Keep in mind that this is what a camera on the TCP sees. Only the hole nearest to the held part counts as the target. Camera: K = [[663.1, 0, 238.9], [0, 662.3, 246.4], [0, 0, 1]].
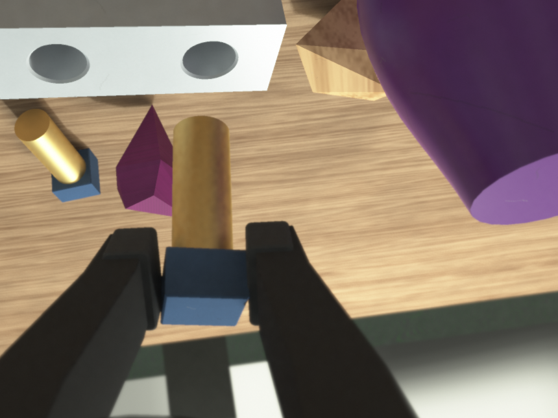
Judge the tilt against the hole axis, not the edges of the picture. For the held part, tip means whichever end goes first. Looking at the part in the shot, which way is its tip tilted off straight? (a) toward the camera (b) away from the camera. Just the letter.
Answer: b

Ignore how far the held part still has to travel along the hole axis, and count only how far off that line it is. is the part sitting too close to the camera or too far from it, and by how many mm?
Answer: too close to the camera, 1.9 mm

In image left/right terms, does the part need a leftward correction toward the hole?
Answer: No

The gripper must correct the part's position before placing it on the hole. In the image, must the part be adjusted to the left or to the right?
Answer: To the right

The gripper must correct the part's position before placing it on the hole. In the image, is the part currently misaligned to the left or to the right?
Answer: To the left

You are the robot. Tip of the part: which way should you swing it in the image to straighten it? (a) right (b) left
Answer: b

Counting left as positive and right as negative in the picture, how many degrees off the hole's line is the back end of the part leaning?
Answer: 6°

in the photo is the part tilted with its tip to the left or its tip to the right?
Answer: right
